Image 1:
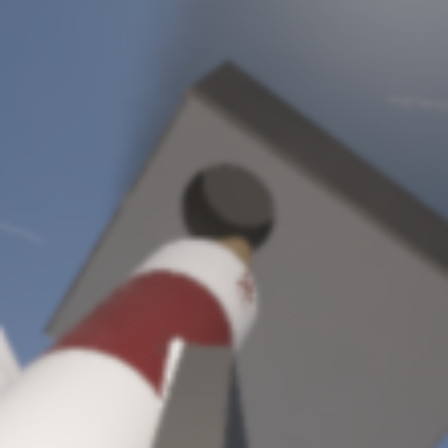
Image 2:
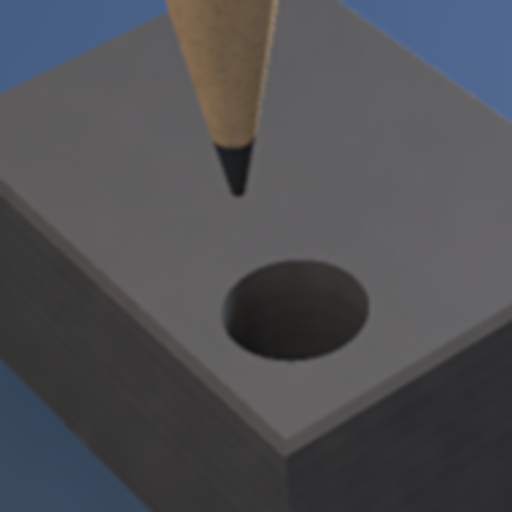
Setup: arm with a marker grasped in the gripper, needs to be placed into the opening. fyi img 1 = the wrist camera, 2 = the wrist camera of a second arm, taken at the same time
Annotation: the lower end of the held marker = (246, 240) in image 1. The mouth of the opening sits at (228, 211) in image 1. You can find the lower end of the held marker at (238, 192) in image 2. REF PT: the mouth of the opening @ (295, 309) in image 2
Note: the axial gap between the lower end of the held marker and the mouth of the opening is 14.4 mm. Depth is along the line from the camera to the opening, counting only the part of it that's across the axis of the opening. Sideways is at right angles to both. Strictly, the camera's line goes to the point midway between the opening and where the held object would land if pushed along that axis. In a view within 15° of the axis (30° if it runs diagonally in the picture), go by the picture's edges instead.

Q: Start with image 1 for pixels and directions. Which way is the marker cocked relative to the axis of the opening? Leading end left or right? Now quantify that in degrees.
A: right, 4°
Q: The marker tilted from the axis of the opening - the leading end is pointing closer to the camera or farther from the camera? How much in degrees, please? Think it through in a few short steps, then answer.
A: If it were straight, the marker would be seen about 18° from end-on
It's seen about 18° from end-on
Its tail end leans 18 - 18 = 0°
Final answer: 0°
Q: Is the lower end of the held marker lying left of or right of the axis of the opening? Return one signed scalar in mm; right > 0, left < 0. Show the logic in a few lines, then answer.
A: Leading end at (246, 240), opening at (228, 211)
Gap along the axis ≈ 14.4 mm
Pushed straight in, it lands at (259, 216)
Its miss has a component of 29.7 px right
Scale that way ≈ 5.97 px/mm
Offset = 29.7 / 5.97 = 5.0 mm
Final answer: +5.0
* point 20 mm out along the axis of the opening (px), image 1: (206, 245)
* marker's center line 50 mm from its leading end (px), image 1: (159, 345)
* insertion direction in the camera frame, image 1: [0.05, -0.45, 0.89]
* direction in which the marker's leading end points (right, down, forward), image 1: [0.10, -0.41, 0.91]
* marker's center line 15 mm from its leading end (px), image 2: (228, 74)
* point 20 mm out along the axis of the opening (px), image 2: (280, 160)
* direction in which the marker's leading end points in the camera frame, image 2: [0.02, 0.56, 0.83]
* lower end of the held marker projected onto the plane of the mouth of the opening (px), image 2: (250, 297)
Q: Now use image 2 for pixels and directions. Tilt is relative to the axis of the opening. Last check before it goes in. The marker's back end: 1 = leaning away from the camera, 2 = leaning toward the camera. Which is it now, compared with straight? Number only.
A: 2
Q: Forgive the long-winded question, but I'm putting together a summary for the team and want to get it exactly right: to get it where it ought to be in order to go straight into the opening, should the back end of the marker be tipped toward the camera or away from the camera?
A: Away
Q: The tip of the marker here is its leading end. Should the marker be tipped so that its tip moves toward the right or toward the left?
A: Its tip should move toward the right.
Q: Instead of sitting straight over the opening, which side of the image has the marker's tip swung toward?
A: Left
